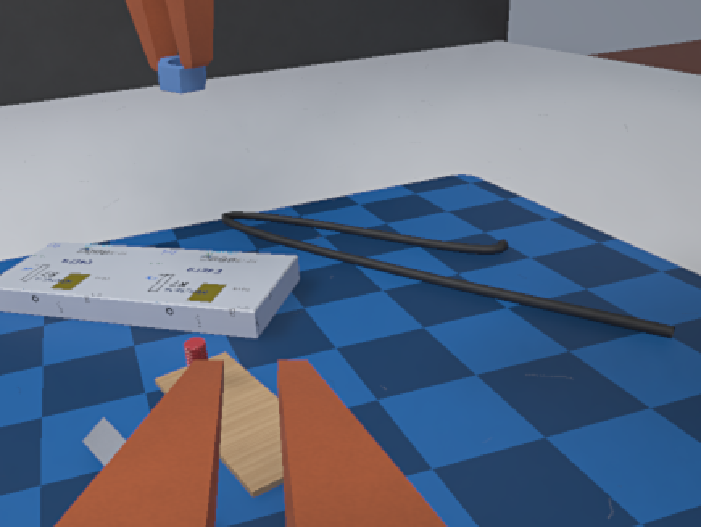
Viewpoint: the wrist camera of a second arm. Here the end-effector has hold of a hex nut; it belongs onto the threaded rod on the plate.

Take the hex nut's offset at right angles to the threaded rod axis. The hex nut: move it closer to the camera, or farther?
Farther
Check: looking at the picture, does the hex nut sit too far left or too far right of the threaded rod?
Too far right
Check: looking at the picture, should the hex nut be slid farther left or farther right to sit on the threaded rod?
Farther left
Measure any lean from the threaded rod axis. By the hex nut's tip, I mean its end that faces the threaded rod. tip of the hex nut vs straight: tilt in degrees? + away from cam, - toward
+8.8°
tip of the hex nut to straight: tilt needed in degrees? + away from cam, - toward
-8.8°
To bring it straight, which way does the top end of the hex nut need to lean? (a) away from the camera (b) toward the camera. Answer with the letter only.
a
